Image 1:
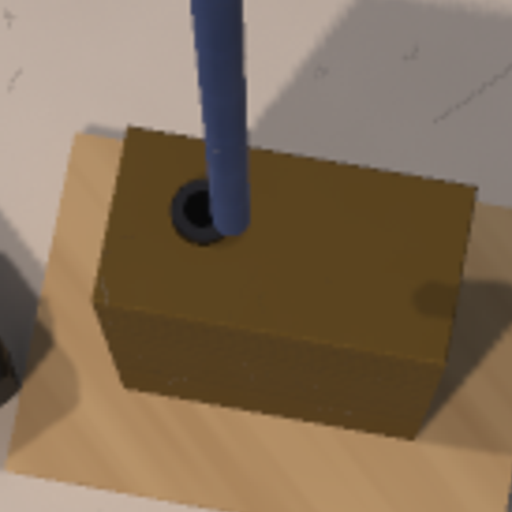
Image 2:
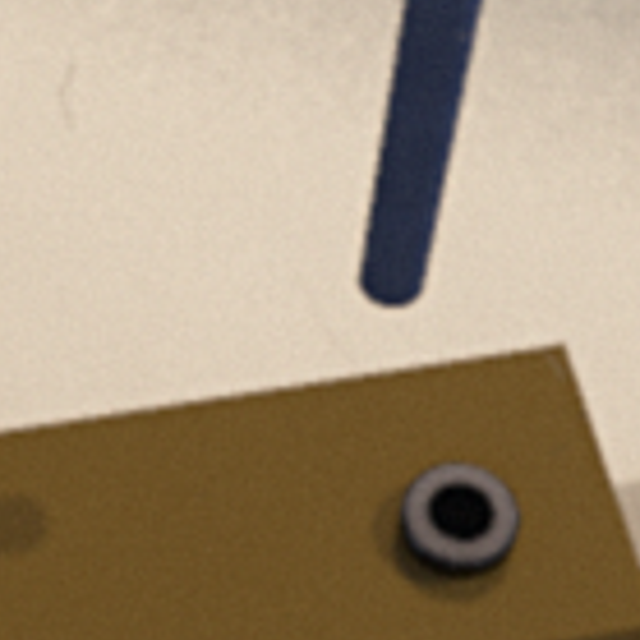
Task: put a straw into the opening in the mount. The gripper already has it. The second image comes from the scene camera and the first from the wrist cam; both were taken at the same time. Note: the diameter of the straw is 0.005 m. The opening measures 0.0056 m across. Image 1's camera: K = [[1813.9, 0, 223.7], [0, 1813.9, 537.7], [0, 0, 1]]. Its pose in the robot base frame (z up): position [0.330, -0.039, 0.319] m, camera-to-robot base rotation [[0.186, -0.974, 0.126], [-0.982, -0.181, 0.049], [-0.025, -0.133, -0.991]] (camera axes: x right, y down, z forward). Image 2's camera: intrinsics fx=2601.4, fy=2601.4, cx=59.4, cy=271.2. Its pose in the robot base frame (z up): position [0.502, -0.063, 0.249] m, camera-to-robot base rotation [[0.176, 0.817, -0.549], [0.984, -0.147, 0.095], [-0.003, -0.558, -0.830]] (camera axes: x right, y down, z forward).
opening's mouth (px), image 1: x=202, y=209
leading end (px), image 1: x=231, y=217
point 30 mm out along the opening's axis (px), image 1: x=193, y=135
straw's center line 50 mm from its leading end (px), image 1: x=221, y=69
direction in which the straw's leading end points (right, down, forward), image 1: [0.03, 0.13, 0.99]
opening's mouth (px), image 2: x=461, y=512
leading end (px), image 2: x=391, y=280
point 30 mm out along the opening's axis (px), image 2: x=514, y=306
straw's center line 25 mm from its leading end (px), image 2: x=430, y=70
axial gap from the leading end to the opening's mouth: 23.4 mm
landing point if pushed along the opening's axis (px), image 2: x=361, y=440
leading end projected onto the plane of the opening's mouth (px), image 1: x=235, y=268

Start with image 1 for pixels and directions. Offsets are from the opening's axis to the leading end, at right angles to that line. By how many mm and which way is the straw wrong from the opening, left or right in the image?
3.9 mm right

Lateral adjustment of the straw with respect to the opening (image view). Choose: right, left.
Left

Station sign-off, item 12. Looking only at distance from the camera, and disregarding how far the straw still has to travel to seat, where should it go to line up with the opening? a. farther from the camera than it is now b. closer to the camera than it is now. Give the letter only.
a

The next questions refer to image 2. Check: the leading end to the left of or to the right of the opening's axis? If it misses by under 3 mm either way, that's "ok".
left

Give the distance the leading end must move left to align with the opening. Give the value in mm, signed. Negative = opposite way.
-9.0
